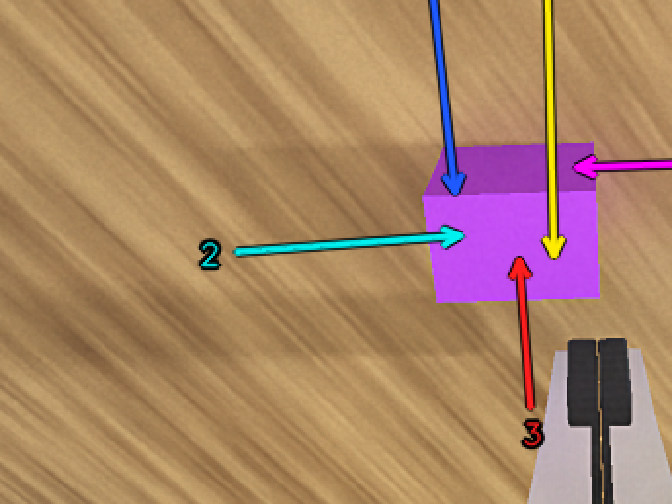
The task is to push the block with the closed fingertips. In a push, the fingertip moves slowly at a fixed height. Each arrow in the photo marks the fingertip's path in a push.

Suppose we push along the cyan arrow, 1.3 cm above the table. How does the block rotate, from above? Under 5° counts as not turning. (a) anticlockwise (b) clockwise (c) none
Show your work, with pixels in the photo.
The push goes from [237, 252] to [459, 235].
In the photo, it goes mostly right.
The center of mass is at [518, 219]. Projected to the push's height, it's at [516, 231].
The push's line passes through the center of mass.
Pushing right, through the center of mass, slides it with almost no turn.
Answer: c
